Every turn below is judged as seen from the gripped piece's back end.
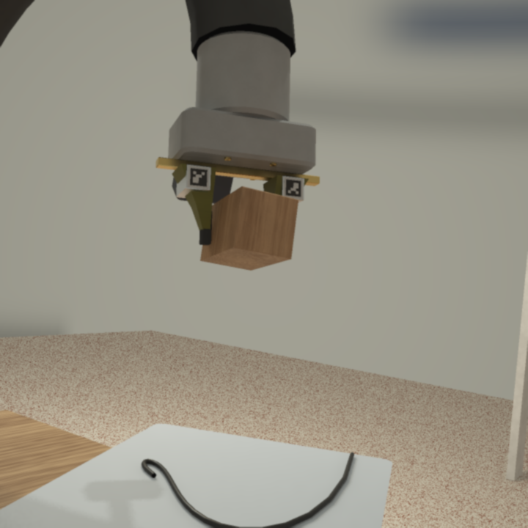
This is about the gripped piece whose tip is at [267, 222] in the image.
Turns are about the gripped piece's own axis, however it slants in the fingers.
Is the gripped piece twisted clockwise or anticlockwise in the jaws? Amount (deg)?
Anticlockwise, 7 deg
